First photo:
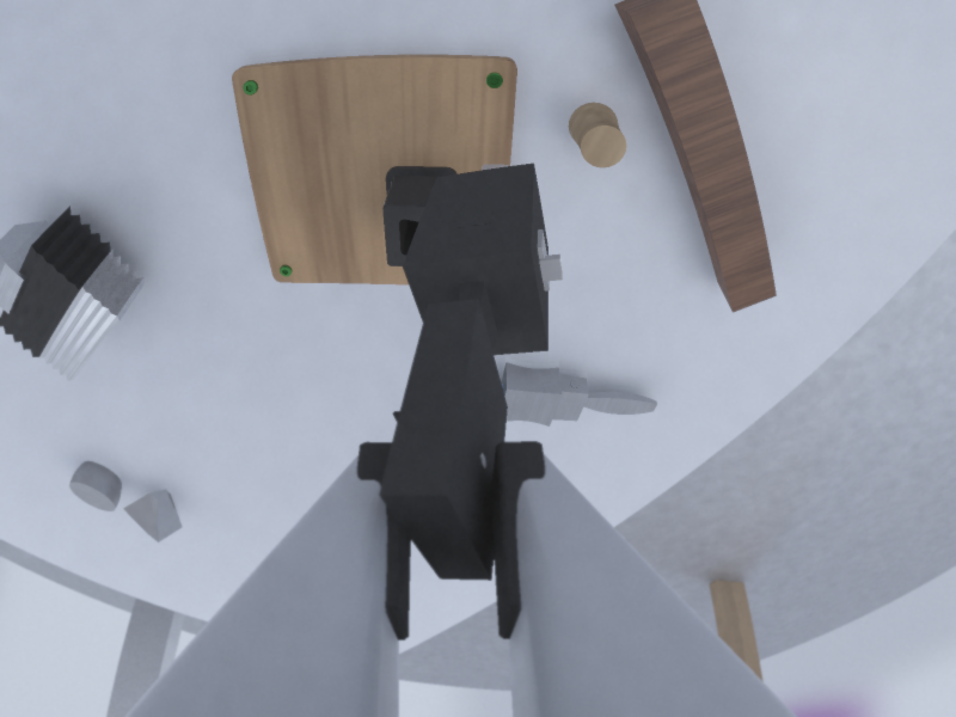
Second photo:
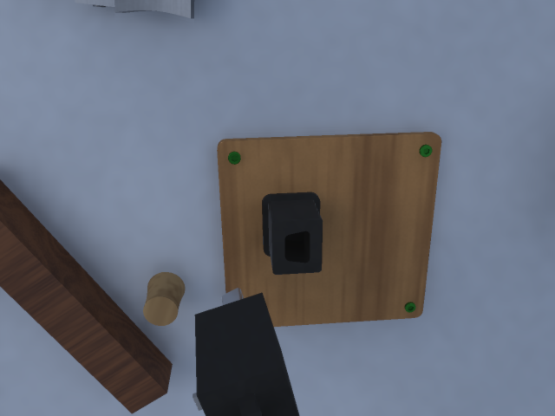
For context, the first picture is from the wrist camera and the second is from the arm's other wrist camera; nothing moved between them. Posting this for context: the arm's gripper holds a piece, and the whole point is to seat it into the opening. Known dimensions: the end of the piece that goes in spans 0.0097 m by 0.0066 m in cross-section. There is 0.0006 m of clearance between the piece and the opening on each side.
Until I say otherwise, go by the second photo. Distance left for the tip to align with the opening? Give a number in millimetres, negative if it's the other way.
-21.7
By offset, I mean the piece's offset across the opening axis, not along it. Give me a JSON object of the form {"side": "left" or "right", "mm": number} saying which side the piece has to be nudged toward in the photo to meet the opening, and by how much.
{"side": "right", "mm": 21.7}
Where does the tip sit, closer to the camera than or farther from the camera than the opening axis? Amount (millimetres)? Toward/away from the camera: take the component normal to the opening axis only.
15.7 mm farther
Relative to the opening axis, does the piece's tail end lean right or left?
right
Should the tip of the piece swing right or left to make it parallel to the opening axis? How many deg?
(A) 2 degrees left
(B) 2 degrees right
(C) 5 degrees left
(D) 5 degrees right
D
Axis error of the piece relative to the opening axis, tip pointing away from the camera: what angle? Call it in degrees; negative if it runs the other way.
-1
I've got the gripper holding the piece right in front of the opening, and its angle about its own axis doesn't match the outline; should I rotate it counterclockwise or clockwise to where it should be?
Rotate it 14° clockwise.
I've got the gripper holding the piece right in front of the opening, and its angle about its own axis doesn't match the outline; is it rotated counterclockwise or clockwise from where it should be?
It's rotated 14° counterclockwise from where it should be.
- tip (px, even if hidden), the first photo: [499, 180]
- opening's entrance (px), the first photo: [415, 237]
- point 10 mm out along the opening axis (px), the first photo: [410, 260]
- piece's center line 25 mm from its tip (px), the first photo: [490, 236]
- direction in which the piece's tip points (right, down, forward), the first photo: [0.10, -0.70, 0.70]
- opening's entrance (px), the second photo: [297, 247]
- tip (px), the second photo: [234, 302]
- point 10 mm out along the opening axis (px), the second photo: [301, 262]
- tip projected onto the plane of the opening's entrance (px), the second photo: [234, 300]
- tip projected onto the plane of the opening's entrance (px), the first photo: [499, 178]
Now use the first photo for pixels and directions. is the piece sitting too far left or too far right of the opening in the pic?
too far right
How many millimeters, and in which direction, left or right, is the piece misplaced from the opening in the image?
18.8 mm, right
